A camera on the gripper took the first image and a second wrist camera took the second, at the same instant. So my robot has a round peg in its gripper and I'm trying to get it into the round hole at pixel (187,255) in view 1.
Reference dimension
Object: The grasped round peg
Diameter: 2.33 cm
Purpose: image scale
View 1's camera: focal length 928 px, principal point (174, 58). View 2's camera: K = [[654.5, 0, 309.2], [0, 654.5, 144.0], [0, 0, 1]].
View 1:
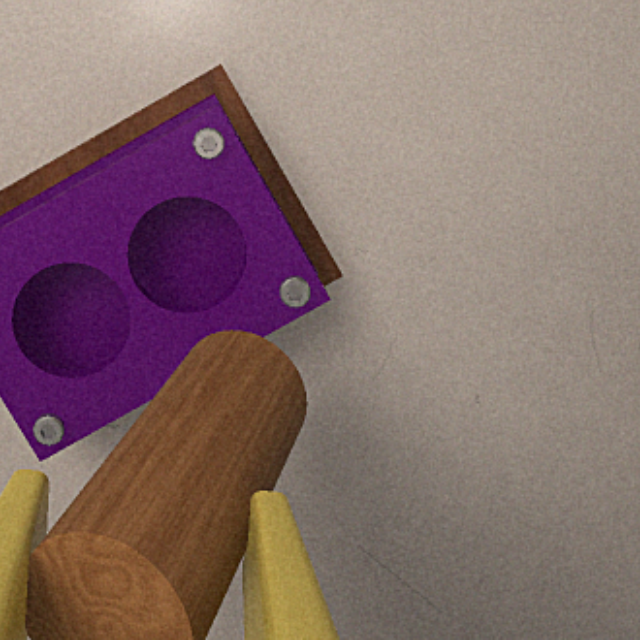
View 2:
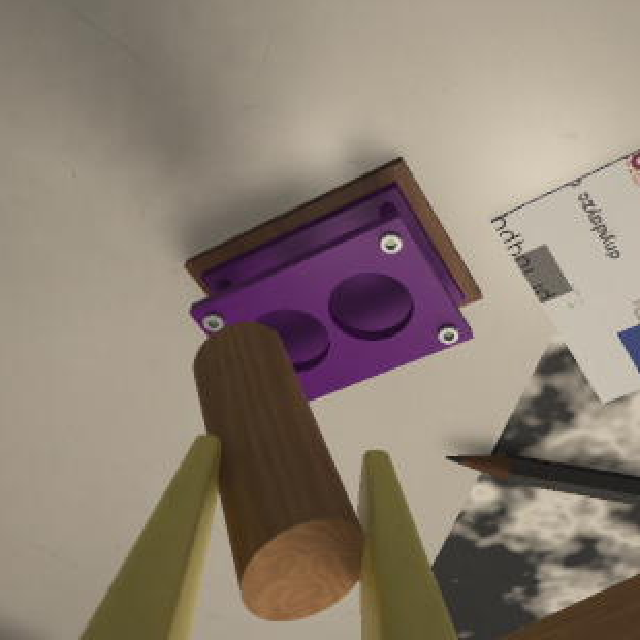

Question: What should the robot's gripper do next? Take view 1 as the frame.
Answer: Swing the round peg's rear end 22° right, pivoting on its tip. Shift the round peg 7.5 mm left and 17.9 mm toward the camera. Then guide it straight in.

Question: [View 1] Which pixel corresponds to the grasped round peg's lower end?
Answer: (242, 392)

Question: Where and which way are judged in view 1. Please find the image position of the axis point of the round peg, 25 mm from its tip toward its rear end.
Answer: (194, 471)

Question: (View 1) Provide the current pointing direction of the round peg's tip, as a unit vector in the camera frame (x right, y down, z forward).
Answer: [0.36, -0.15, 0.92]

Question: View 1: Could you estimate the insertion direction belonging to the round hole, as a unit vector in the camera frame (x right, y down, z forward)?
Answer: [0.00, -0.09, 1.00]

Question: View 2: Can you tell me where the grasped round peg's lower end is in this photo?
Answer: (239, 361)

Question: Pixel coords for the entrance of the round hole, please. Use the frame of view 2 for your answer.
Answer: (289, 341)

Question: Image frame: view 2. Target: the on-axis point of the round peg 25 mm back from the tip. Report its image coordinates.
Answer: (262, 434)

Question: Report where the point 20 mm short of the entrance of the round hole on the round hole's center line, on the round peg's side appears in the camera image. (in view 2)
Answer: (282, 393)

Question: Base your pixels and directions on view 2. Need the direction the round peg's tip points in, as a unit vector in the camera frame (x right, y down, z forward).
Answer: [-0.30, -0.34, 0.89]

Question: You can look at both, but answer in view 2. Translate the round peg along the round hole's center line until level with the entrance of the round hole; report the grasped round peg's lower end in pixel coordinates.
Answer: (254, 294)

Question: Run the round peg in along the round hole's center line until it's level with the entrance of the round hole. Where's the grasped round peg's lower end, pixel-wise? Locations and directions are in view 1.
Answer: (233, 335)
